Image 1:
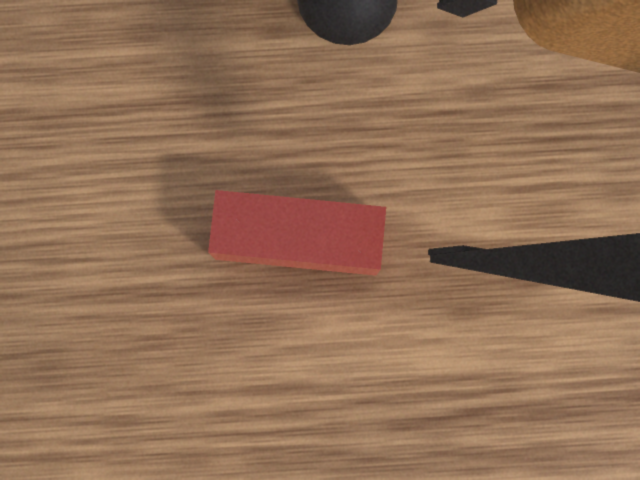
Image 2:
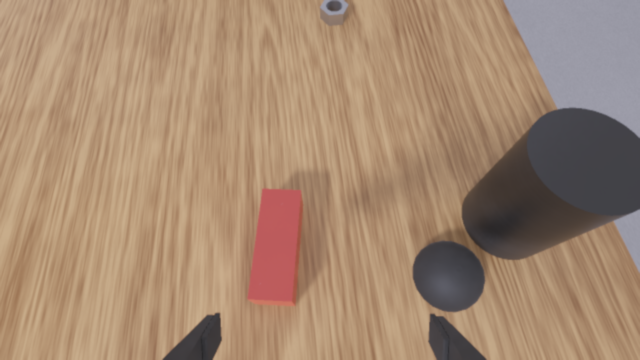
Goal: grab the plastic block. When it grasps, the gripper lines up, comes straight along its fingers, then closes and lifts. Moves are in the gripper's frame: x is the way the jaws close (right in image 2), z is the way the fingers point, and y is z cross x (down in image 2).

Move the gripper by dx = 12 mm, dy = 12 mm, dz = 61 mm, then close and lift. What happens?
A finger hits the plastic block on the way in.
